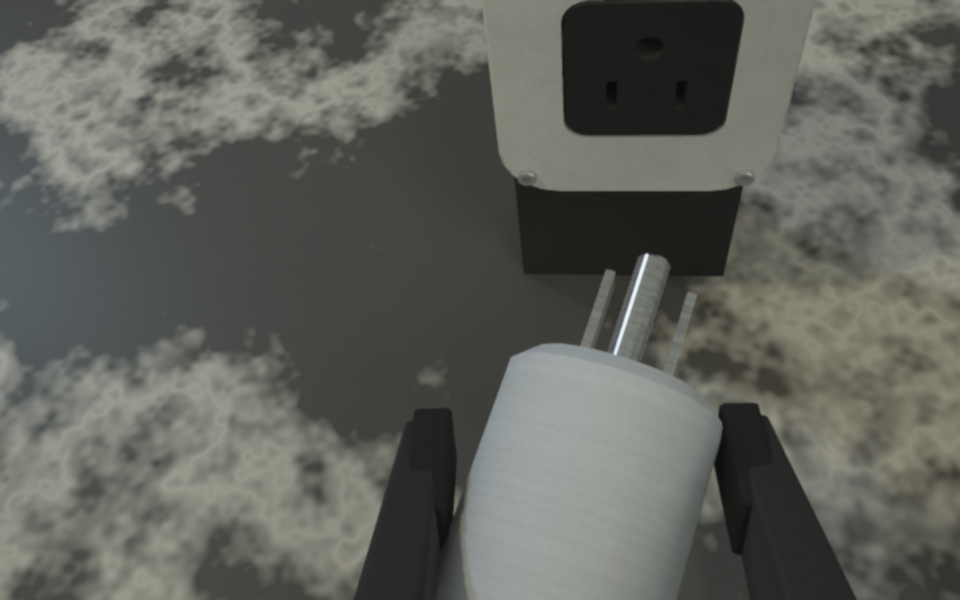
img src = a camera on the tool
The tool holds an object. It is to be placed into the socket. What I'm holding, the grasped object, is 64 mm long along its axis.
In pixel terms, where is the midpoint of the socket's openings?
(647, 74)
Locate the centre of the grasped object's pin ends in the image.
(652, 274)
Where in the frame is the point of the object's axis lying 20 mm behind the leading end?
(613, 398)
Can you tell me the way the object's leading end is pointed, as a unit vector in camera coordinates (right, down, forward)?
[0.34, -0.89, 0.30]
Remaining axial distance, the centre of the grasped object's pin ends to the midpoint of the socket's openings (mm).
46.6 mm
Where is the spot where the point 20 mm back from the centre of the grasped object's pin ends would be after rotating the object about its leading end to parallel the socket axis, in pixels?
(655, 393)
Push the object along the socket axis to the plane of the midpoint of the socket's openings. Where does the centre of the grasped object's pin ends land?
(647, 59)
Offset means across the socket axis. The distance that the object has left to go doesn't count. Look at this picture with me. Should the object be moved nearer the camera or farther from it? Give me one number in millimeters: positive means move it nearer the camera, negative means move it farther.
-3.5 mm
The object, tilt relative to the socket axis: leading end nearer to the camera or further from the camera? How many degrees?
11° nearer
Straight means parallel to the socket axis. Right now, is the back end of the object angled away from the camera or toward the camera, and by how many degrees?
Away from the camera, 11 degrees
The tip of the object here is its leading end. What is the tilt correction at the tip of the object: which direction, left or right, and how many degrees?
Left, 17°
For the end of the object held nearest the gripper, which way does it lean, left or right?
left
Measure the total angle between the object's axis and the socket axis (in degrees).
21
